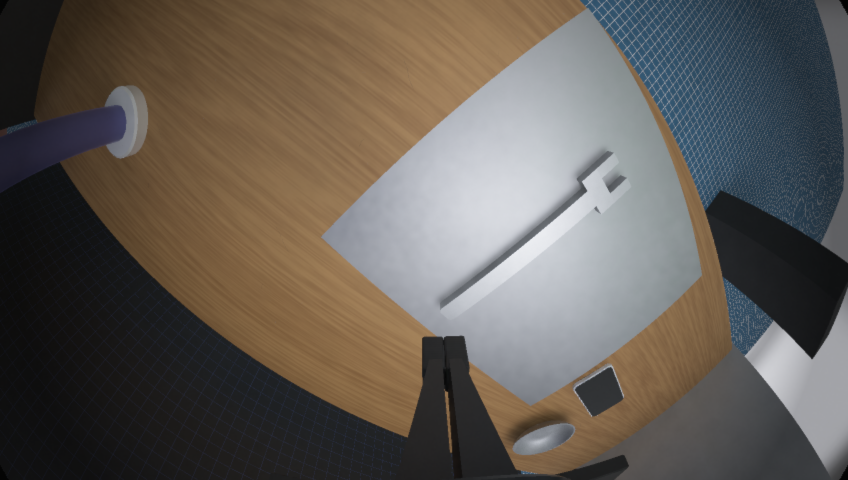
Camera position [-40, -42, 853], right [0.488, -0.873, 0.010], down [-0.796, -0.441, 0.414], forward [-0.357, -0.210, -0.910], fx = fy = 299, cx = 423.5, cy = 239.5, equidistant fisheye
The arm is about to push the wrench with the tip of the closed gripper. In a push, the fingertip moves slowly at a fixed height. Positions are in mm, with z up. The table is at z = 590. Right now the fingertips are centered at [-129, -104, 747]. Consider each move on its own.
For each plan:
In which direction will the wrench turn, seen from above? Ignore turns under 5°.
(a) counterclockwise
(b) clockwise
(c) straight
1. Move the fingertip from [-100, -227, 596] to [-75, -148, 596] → b
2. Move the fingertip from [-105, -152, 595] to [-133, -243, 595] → a
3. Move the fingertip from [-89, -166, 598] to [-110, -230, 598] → a
